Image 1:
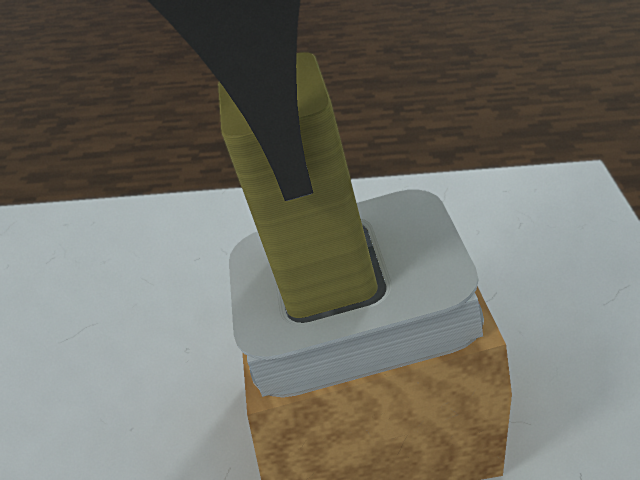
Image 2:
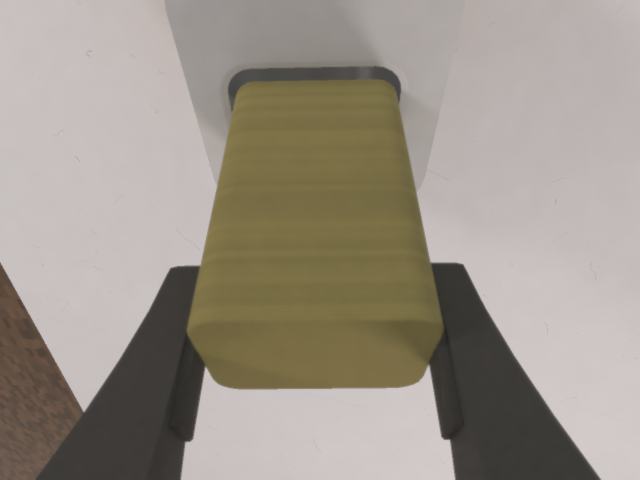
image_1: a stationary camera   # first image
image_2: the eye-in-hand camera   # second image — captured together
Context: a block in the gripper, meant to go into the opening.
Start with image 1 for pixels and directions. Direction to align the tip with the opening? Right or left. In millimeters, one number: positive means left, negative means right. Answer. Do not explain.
-1.2

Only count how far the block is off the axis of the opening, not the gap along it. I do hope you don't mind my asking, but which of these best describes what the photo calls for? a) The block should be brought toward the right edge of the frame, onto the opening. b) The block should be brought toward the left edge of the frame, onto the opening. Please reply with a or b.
a

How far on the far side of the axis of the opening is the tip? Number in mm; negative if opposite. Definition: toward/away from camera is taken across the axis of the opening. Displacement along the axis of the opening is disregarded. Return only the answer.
-0.4

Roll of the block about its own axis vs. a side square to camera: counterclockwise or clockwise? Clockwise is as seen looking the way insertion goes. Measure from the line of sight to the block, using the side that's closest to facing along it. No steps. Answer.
clockwise
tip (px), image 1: [325, 269]
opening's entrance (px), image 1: [328, 267]
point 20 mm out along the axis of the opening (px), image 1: [314, 223]
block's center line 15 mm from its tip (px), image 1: [315, 236]
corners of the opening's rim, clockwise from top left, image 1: [274, 241], [363, 217], [390, 297], [287, 326]
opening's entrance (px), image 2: [315, 125]
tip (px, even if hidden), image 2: [317, 128]
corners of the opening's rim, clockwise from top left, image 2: [222, 70], [405, 67], [390, 169], [243, 171]
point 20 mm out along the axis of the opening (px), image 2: [315, 172]
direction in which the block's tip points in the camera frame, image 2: [0.00, -0.78, 0.63]
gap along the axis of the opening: 0.2 mm
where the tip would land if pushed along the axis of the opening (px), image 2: [317, 128]
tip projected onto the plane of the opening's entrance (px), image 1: [325, 269]

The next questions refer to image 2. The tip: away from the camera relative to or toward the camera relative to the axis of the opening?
away

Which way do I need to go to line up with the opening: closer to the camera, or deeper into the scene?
Closer to the camera.

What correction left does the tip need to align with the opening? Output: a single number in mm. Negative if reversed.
+0.5

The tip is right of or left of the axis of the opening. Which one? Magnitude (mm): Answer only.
0.5 mm right
